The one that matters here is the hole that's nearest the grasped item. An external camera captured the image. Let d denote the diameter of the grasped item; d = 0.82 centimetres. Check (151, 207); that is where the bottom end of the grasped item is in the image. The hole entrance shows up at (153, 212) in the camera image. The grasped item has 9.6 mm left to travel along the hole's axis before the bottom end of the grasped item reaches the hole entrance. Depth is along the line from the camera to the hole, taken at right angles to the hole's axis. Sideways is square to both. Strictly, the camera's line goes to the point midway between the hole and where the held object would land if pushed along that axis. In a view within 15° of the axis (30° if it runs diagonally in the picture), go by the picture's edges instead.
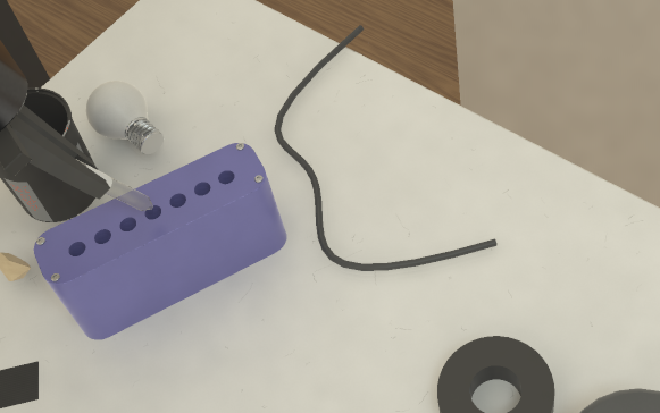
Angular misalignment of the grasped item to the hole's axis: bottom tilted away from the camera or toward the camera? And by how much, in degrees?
away, 3°

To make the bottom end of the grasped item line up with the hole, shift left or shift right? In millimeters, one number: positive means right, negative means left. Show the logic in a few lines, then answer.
Bottom at (151, 207), hole at (153, 212)
Gap along the axis ≈ 9.6 mm
Pushed straight in, it lands at (156, 217)
Its miss has a component of 1.1 px right
Scale that way ≈ 1.99 px/mm
Offset = 1.1 / 1.99 = 0.6 mm
Answer: -0.6

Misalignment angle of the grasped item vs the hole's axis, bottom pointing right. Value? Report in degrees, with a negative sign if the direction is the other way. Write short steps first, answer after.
Bottom at (151, 207)
30 mm back along its center line: (116, 189)
If it were straight, that would be at (135, 174)
The difference has a component of 23.6 px left
At about 2.12 px/mm, that's 23.6 / 2.12 = 11.1 mm
Its back end leans asin(11.1 / 30) = 22° that way, so its bottom points right
Answer: 22

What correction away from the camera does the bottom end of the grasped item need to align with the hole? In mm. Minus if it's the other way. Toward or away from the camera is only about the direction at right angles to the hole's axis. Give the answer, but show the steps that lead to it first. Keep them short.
Bottom at (151, 207), hole at (153, 212)
Gap along the axis ≈ 9.6 mm
Pushed straight in, it lands at (156, 217)
Its miss has a component of 5.9 px toward the camera
Scale that way ≈ 1.54 px/mm
Offset = 5.9 / 1.54 = 3.8 mm
Answer: 3.8
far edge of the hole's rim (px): (150, 206)
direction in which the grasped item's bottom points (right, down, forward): [0.35, 0.37, 0.86]
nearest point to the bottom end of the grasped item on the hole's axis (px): (148, 202)
